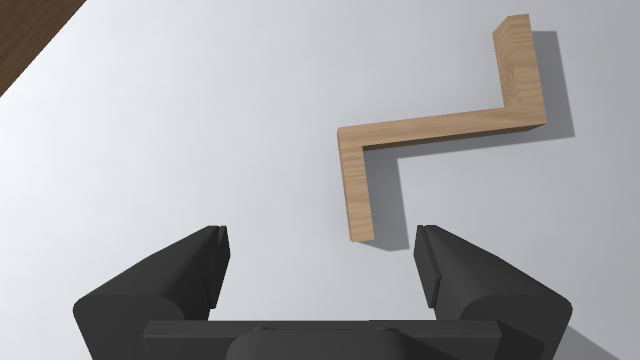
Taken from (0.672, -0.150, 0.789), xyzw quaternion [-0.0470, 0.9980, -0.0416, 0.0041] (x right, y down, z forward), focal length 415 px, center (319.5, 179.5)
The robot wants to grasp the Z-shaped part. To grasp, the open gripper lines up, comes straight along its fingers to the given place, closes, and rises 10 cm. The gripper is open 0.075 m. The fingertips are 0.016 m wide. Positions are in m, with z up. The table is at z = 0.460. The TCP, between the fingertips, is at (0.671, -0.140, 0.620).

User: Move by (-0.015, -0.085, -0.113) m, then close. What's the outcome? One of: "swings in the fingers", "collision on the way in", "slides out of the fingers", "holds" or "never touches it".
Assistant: never touches it

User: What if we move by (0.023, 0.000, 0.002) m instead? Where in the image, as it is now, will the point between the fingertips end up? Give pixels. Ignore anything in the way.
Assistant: (265, 234)

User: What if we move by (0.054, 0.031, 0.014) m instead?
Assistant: (166, 312)
